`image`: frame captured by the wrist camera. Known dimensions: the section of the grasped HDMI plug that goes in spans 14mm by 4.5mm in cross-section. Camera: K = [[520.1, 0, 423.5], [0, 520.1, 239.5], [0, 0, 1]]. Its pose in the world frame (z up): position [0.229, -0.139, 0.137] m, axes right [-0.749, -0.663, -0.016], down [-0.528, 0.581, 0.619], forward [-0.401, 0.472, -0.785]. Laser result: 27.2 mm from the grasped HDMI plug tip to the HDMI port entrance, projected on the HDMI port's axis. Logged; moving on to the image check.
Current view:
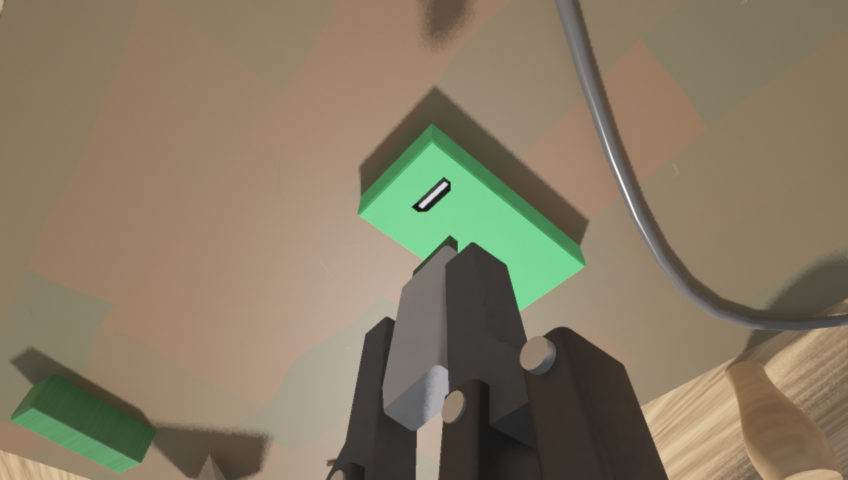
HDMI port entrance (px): [433, 196]
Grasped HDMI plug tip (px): [438, 257]
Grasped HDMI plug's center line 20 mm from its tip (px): [433, 303]
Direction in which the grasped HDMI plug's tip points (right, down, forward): [0.07, -0.46, 0.88]
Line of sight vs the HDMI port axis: 34°
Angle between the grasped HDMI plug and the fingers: 11°
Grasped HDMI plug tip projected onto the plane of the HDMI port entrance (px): [437, 197]
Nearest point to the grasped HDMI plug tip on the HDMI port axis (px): [432, 257]
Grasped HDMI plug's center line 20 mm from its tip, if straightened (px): [438, 316]
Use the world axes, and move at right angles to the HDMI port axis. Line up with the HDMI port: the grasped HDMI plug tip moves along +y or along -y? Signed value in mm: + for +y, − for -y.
0.7
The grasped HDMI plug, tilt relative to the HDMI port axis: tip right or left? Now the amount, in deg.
3° right
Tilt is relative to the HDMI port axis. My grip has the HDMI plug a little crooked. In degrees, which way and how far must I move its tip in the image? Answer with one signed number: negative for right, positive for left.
3°
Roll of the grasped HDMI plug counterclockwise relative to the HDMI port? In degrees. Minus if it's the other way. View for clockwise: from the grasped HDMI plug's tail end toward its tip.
2
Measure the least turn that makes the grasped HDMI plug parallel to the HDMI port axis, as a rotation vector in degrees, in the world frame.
[-6, -9, 0]
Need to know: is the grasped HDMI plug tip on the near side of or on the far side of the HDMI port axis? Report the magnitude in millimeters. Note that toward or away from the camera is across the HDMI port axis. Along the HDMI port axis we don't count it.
0.3 mm to the far side
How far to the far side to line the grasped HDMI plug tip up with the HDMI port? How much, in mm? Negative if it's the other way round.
-0.3
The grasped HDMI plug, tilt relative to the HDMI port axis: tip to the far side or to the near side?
Far side
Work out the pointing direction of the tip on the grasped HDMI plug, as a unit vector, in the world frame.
[-0.16, 0.10, -0.98]
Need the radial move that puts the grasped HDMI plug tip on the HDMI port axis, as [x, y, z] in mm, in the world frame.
[1.1, 0.7, 0.0]
